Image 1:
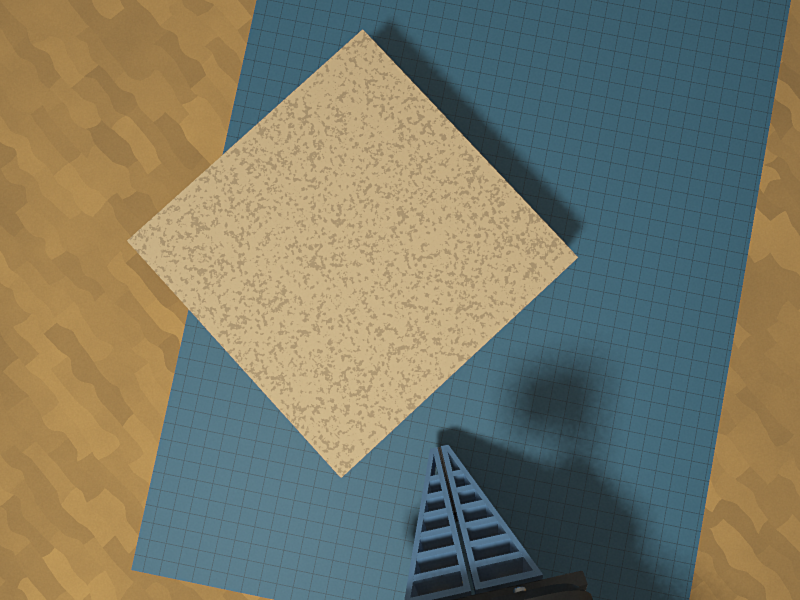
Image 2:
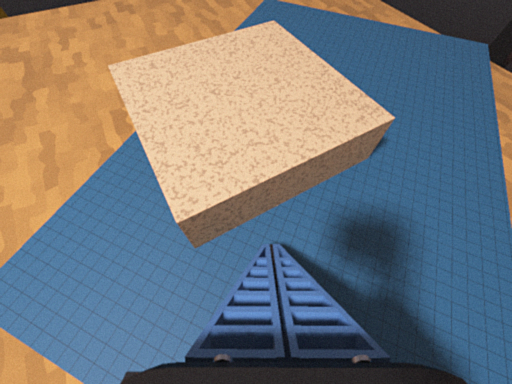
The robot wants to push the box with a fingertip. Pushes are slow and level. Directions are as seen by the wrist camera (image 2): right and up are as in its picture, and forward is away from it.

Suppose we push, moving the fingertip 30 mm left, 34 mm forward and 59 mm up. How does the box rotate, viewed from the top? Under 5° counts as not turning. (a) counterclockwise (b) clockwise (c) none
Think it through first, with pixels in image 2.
The push goes from (270, 252) to (224, 157).
In image 2, it goes mostly up.
The center of mass is at (241, 113). Projected to the push's height, it's at (242, 122).
The push's line passes left of the center of mass.
Pushing up, left of the center of mass, turns it clockwise.
Answer: b
